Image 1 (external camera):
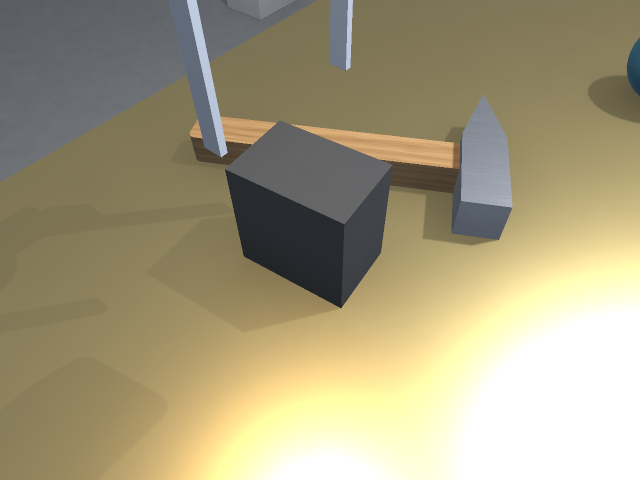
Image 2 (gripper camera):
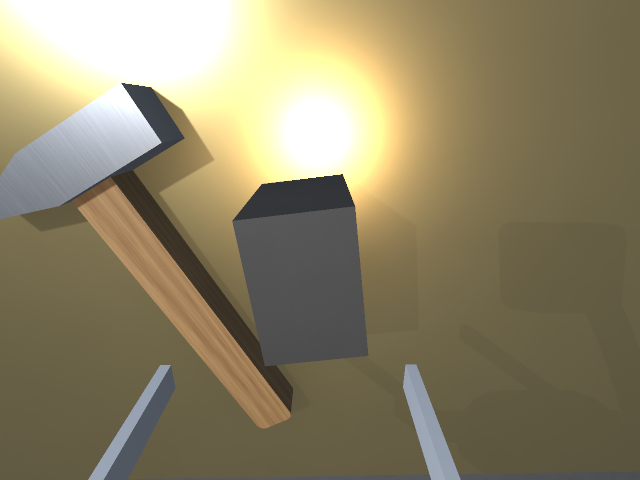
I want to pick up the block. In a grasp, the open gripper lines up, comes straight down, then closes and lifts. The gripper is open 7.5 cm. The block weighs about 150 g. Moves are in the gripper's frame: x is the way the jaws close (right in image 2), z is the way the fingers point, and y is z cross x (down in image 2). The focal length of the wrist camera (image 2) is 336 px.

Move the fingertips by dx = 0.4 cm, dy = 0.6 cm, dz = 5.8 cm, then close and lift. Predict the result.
It's held firmly, and lifts cleanly.

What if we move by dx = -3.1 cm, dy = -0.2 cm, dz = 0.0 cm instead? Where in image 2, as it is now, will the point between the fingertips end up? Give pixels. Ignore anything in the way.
[192, 370]

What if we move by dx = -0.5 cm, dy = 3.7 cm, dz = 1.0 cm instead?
[282, 428]

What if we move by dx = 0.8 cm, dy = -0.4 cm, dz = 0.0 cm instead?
[312, 364]

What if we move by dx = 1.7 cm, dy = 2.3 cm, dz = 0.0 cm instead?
[338, 426]

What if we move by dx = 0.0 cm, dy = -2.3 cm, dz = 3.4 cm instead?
[294, 266]

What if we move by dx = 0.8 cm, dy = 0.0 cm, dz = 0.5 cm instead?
[315, 363]

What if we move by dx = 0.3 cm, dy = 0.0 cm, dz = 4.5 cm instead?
[304, 301]

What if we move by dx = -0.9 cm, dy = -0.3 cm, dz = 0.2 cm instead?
[260, 362]
